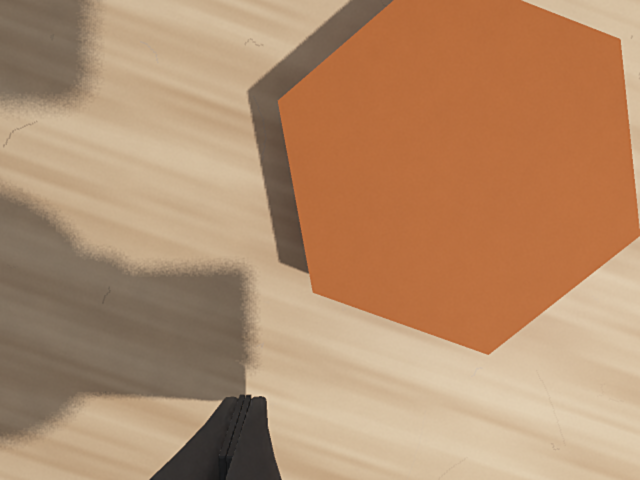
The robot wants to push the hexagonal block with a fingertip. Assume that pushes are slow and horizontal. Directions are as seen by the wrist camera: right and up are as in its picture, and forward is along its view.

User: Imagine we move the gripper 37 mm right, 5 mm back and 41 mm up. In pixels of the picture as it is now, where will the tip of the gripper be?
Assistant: (399, 244)

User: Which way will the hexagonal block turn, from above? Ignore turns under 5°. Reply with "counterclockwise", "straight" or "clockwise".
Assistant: straight

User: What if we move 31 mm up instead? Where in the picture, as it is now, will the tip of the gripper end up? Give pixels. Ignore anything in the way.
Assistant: (246, 286)

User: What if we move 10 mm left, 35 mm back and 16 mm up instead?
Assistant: (165, 384)
